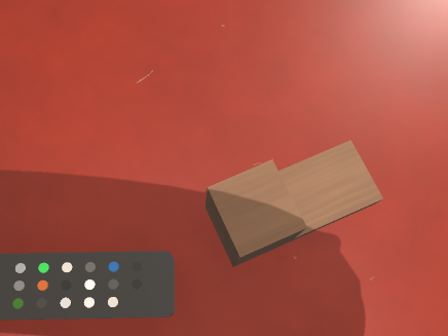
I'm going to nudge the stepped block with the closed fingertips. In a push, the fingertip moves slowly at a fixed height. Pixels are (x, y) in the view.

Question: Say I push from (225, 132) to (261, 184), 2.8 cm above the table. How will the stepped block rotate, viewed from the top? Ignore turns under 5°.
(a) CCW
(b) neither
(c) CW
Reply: b
